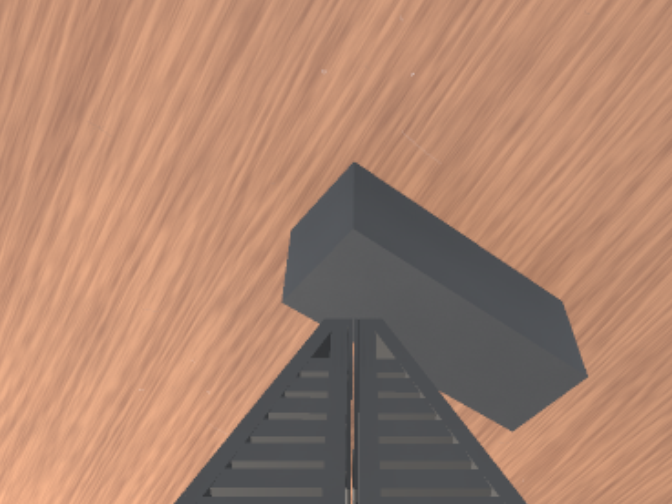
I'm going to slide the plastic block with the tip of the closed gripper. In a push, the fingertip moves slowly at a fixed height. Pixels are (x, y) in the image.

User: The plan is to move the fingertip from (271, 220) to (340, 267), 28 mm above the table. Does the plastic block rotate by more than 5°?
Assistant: No
